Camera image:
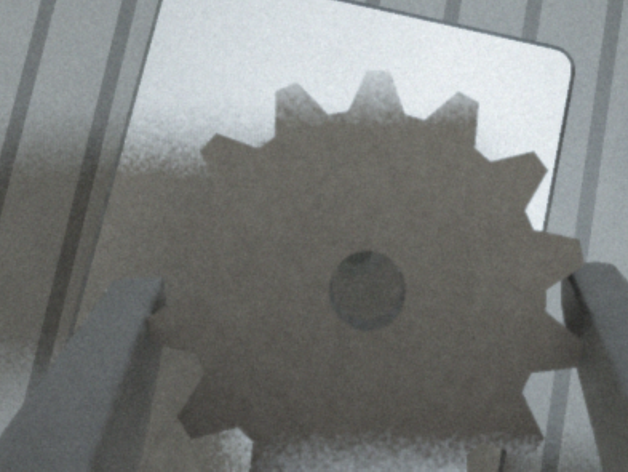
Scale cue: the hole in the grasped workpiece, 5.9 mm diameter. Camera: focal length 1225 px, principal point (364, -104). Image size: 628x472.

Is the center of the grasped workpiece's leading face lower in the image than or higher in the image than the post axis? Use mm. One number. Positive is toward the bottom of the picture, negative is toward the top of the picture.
3
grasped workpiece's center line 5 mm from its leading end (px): (367, 287)

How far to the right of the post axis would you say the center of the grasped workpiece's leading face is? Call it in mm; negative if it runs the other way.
1

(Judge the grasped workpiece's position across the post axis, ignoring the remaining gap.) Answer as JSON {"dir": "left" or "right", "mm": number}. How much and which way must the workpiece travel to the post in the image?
{"dir": "left", "mm": 1}
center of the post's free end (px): (356, 247)
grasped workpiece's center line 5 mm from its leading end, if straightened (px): (367, 287)
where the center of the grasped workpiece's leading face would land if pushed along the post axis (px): (366, 277)
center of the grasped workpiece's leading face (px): (366, 283)

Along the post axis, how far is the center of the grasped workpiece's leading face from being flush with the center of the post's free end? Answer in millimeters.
Unclear from nearly end-on: roughly 1 to 14 mm. A side view would help.
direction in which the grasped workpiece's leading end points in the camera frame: [0.00, 0.25, 0.97]

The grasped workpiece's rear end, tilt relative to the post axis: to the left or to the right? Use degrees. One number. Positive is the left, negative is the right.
0
